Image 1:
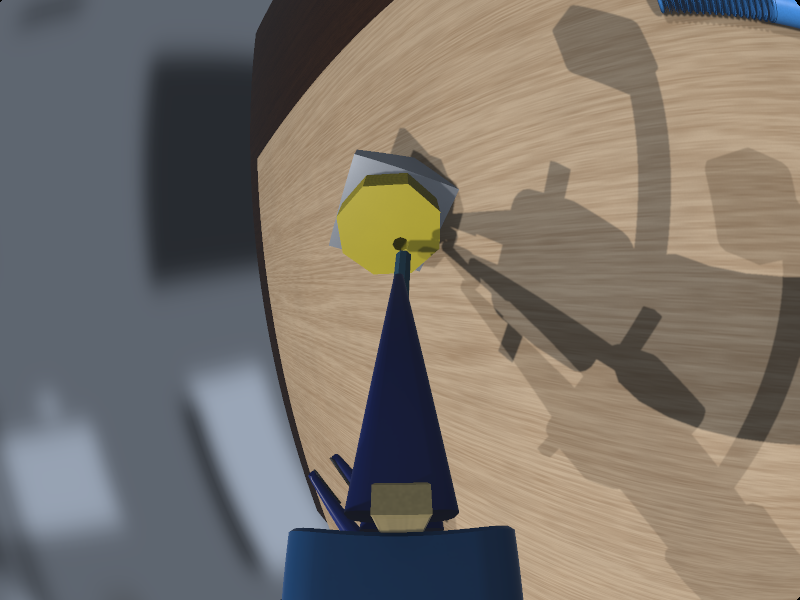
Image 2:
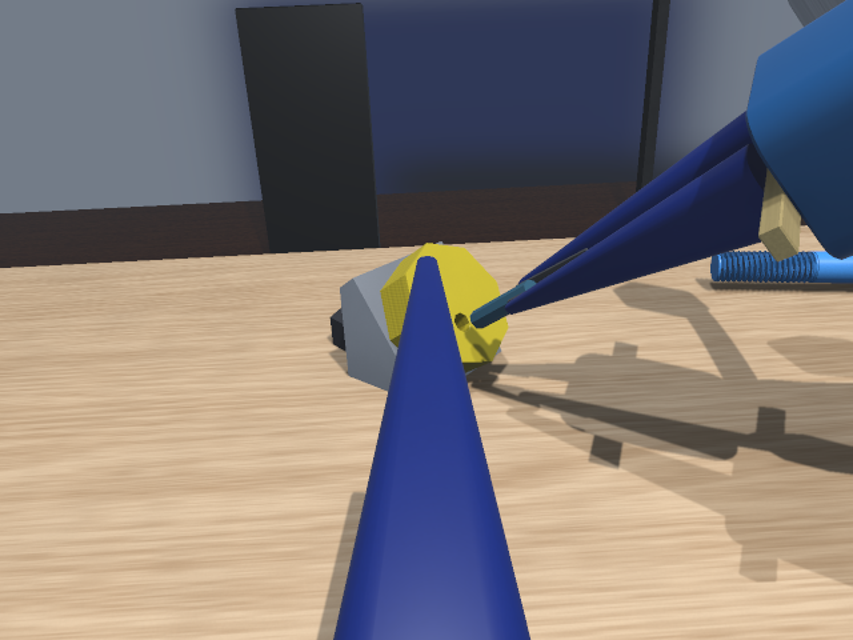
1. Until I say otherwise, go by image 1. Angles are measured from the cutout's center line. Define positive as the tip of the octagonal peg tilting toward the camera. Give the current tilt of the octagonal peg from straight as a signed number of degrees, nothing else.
5
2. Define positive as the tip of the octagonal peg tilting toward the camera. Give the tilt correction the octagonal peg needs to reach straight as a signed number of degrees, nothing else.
-5
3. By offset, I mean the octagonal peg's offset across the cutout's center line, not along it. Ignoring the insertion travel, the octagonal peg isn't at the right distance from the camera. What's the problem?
It's too far from the camera.
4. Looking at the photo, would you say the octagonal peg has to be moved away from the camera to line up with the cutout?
No
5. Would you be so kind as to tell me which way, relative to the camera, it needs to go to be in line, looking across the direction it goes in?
Toward the camera
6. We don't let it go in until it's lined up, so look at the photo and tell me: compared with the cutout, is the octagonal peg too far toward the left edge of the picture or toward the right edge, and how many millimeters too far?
Toward the right edge, 1.6 mm
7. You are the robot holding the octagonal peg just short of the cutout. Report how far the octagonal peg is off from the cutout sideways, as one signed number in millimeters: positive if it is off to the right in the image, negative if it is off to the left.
+1.6 mm
